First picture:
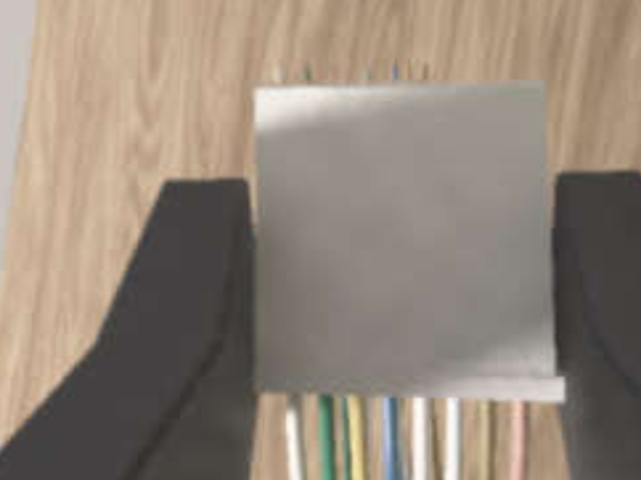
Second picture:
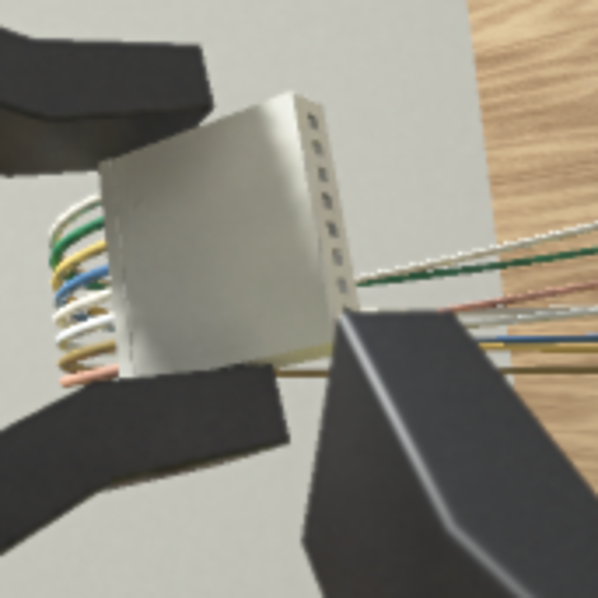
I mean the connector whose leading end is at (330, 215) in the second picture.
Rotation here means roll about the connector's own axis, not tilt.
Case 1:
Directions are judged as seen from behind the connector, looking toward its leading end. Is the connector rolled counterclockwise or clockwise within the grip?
Counterclockwise
